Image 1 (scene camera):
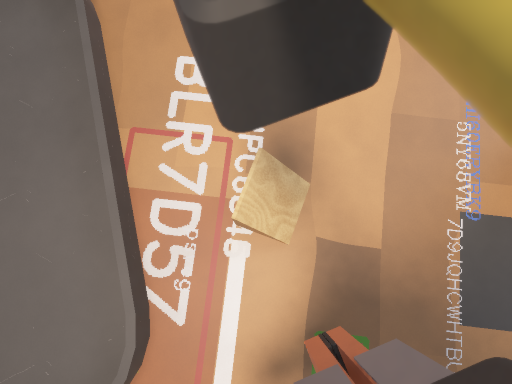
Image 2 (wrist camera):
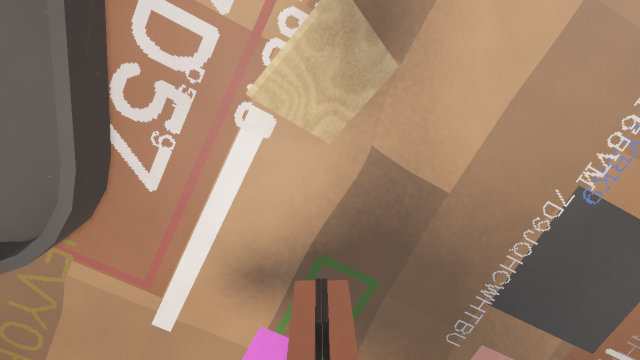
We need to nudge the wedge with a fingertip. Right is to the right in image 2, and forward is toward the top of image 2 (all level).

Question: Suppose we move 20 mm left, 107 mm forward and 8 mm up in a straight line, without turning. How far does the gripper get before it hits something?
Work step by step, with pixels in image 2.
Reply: Path of the gripper's tip: [321, 296] to [256, 1]
Height above the table: 28 mm to 36 mm
After 70 mm, a finger hits the wedge at [268, 107].
Answer: About 70 mm
